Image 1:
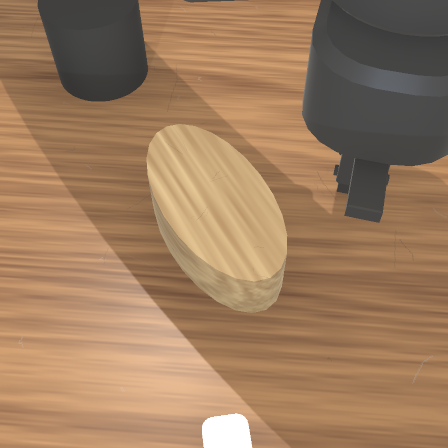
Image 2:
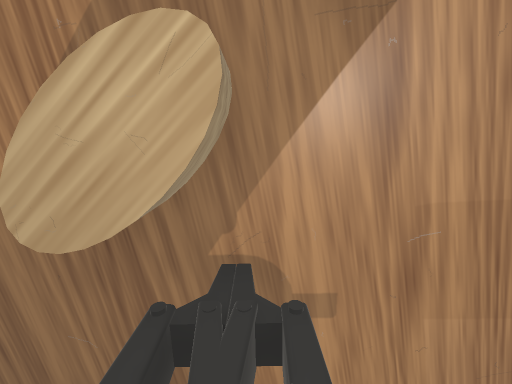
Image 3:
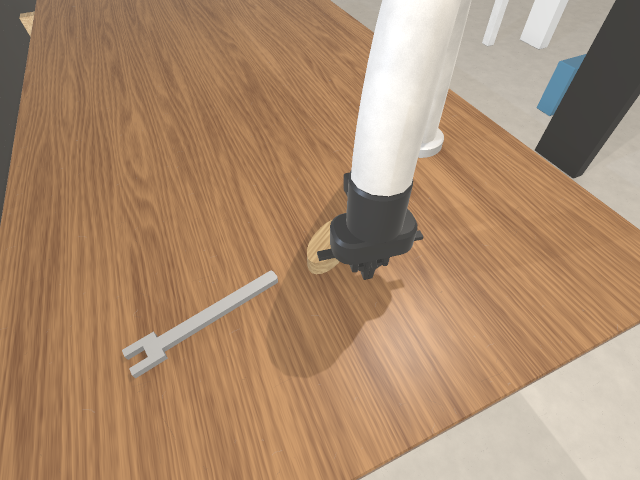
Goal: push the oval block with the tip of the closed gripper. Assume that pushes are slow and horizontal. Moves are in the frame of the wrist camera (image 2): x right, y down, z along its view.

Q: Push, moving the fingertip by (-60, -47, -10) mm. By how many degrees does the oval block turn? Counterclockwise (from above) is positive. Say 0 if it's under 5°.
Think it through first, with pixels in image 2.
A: The push goes from (236, 279) to (79, 166).
In image 2, it goes mostly left.
The center of mass is at (128, 143). Projected to the push's height, it's at (135, 143).
The push's line passes below the center of mass.
Pushing left, below the center of mass, turns it clockwise.
Answer: -51

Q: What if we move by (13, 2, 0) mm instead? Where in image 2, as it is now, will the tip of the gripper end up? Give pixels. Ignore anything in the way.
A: (266, 284)
